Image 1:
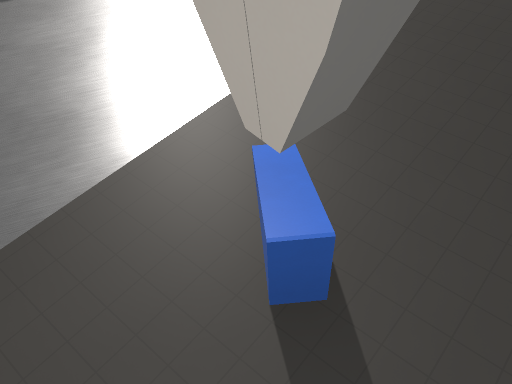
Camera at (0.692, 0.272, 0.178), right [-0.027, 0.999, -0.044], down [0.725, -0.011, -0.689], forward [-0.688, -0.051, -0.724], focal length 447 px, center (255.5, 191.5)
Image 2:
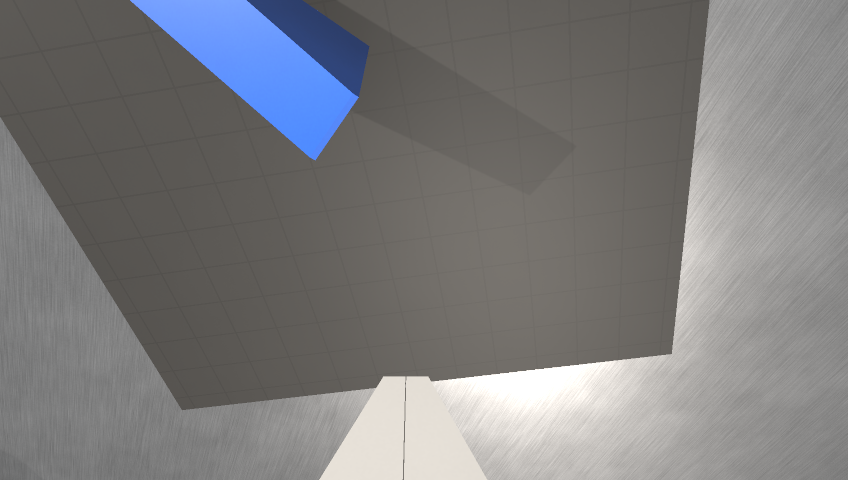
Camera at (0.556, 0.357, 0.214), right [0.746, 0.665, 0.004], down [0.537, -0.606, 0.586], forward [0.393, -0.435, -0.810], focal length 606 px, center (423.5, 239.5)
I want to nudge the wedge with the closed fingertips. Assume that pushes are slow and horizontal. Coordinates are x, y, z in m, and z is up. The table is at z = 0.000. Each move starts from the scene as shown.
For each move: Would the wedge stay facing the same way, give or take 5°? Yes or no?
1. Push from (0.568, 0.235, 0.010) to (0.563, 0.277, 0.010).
No
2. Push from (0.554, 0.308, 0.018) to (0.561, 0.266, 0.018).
No
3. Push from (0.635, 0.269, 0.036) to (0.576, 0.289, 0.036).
No
